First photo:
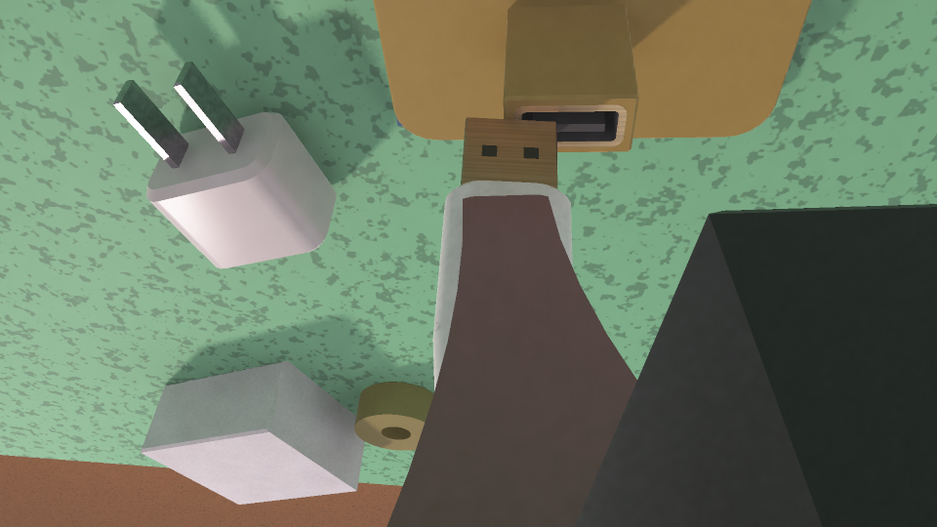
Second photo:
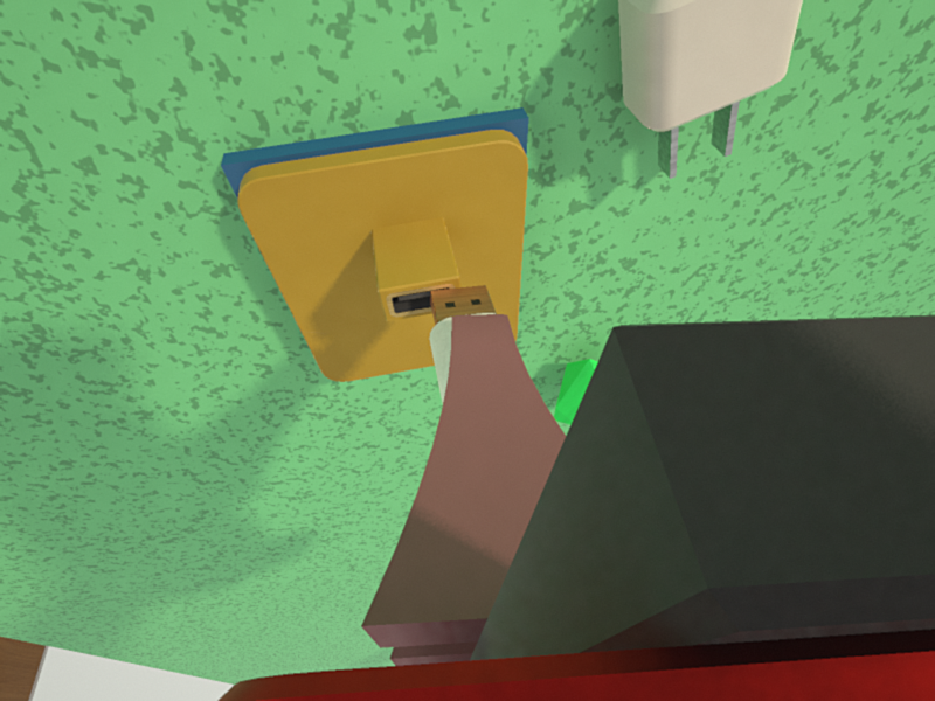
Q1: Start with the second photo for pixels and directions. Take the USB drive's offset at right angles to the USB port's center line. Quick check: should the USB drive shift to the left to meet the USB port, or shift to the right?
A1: It should shift to the left.

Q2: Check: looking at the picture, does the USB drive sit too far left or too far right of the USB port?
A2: Too far right

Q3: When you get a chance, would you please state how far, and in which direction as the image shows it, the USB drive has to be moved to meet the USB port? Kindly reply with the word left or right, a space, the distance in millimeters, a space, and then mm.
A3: left 7.8 mm

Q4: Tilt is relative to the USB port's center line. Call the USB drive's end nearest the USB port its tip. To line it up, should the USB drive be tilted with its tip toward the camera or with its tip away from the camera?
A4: Tilt it 8° with its tip toward the camera.

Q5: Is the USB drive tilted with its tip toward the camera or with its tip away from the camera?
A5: It's tilted 8° with its tip away from the camera.

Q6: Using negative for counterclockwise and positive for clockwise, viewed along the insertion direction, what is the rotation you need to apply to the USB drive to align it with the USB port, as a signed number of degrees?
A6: -5°

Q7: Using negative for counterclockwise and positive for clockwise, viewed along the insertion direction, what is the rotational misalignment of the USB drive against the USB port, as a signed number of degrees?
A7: +5°
